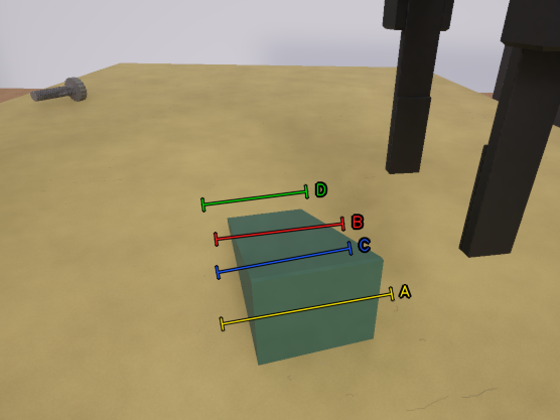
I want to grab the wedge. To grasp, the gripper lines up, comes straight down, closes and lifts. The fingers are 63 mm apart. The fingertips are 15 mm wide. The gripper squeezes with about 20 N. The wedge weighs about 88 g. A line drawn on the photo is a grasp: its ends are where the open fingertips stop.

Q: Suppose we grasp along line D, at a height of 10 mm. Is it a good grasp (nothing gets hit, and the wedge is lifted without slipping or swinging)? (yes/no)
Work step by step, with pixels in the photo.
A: Open fingertips: (203, 204) and (306, 191)
Way in: clear.
Between the pads: nothing. They close 7 mm short of it.
Answer: no
